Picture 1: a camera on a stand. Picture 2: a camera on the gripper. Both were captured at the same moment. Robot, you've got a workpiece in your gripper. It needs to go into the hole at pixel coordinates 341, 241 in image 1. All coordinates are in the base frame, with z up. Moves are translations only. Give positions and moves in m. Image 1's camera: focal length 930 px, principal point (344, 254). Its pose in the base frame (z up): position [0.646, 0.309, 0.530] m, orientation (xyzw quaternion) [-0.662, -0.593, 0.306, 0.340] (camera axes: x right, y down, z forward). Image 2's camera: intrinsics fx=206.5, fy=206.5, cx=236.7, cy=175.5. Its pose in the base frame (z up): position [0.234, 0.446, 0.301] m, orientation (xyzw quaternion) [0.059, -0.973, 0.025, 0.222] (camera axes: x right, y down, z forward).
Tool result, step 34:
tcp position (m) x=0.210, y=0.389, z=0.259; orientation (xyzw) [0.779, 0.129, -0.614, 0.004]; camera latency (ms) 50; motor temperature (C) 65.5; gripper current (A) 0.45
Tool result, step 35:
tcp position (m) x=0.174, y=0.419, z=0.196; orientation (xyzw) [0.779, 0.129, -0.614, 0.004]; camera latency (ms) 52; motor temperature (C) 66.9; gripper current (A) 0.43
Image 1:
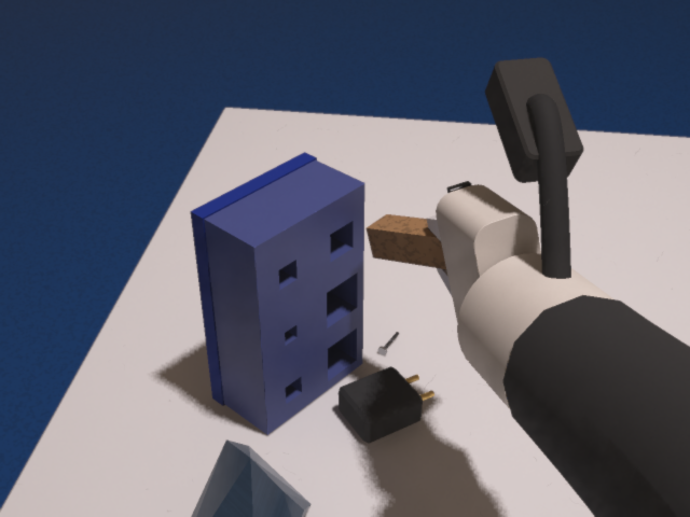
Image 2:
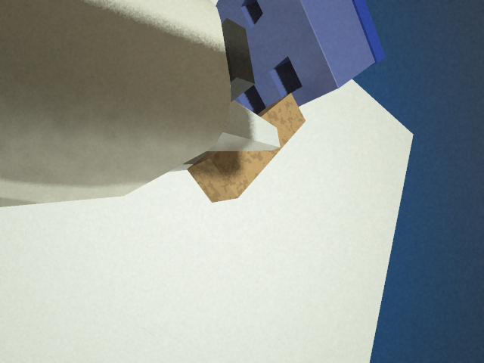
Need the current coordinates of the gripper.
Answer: x=0.174, y=0.419, z=0.196

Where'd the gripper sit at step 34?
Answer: x=0.210, y=0.389, z=0.259

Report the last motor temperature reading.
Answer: 66.9 C
